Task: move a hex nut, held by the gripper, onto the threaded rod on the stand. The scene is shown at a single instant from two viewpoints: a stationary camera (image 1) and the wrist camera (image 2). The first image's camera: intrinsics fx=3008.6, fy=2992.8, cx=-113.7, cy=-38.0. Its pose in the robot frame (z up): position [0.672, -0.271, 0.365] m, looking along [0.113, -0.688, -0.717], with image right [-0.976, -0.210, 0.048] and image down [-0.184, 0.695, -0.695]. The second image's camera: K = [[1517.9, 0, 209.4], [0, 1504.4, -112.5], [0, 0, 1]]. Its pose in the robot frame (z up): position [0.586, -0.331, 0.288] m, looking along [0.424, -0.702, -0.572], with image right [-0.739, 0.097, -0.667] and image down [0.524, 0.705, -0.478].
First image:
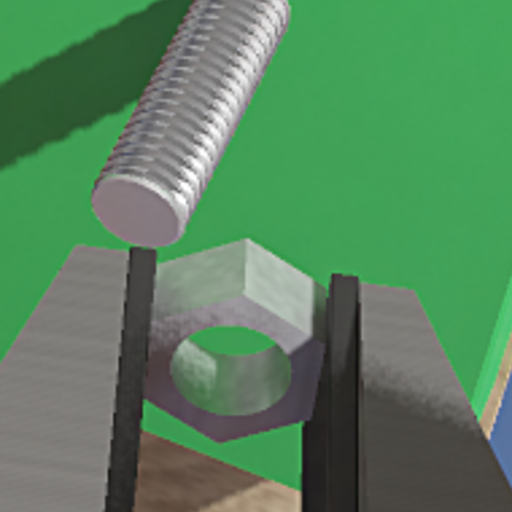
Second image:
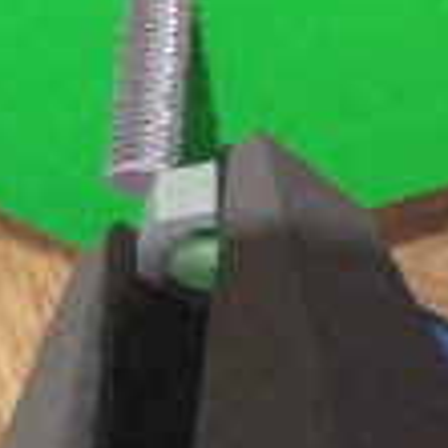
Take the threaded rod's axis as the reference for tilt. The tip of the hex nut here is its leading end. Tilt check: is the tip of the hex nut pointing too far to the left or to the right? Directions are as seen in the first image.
left
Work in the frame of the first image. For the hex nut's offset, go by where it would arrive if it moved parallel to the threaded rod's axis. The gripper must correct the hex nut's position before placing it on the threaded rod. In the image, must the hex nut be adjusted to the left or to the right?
To the left
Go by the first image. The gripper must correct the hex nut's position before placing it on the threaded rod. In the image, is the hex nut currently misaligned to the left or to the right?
To the right
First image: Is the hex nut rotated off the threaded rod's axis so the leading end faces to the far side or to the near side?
Far side
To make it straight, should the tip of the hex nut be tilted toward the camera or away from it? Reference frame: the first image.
The tip should be tilted 14.3° toward the camera.
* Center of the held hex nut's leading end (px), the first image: (234, 311)
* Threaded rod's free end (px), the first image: (135, 214)
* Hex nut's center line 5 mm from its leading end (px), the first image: (232, 354)
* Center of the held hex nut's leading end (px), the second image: (209, 207)
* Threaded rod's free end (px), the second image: (140, 184)
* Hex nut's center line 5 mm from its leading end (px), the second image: (210, 245)
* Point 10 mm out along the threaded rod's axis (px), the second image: (131, 273)
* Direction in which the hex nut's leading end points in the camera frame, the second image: [-0.01, -0.56, 0.83]
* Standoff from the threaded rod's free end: 5.2 mm
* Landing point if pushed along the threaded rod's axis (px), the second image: (213, 160)
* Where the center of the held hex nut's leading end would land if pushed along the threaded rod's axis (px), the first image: (257, 262)
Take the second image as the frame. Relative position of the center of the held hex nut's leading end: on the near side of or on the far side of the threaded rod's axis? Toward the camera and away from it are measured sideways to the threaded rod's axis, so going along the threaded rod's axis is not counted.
Near side
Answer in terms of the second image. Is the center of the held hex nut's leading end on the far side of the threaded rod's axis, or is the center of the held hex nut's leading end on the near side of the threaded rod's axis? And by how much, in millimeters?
6.9 mm to the near side
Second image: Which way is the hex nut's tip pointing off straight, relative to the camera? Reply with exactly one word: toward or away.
away
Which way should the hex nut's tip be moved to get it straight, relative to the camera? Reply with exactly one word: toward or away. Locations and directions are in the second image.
toward
